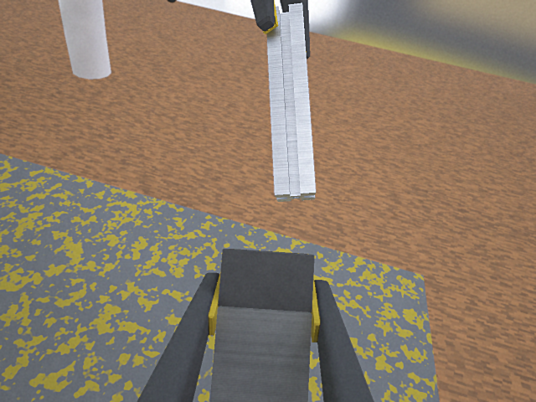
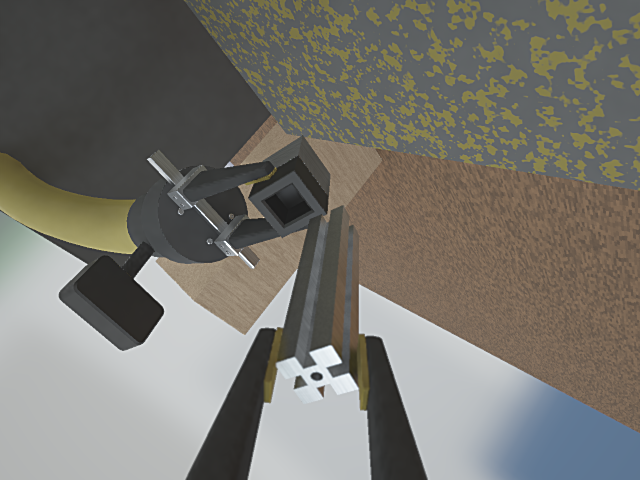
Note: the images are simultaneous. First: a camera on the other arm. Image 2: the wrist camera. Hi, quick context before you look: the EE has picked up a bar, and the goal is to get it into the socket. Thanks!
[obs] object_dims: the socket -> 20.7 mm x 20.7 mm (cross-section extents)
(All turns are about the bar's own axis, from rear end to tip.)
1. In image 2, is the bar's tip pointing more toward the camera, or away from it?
away
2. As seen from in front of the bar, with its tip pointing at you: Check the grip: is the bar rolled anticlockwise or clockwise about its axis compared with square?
clockwise
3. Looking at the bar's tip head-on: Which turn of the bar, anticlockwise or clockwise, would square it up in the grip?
anticlockwise
